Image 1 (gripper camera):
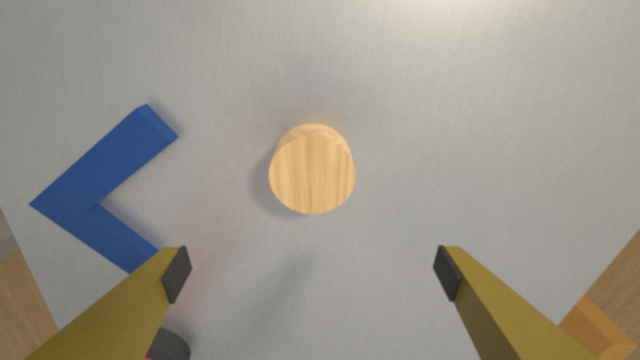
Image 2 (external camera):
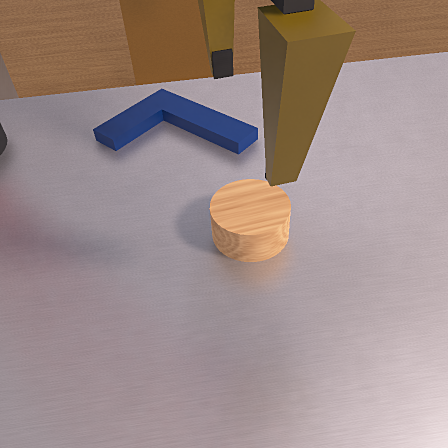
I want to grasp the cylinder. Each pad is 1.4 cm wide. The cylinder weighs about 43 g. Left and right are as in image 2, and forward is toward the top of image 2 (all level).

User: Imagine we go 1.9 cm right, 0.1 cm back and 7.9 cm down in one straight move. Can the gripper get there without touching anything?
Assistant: Yes.
